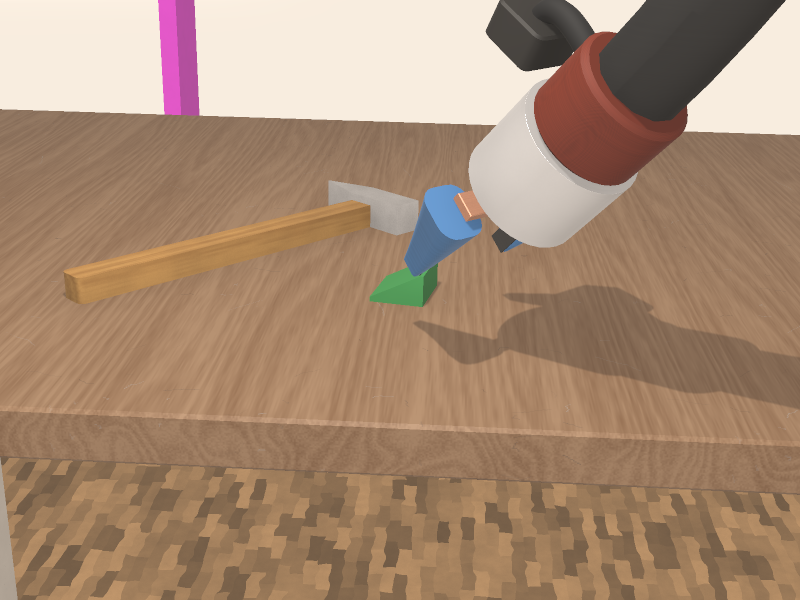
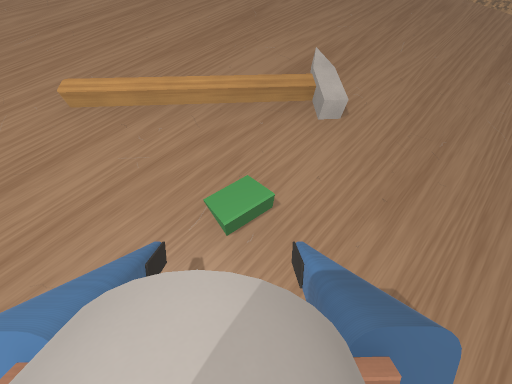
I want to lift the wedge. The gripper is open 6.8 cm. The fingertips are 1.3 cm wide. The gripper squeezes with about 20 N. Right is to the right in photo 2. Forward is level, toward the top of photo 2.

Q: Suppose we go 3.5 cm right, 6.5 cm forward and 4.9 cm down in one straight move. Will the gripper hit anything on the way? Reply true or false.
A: true
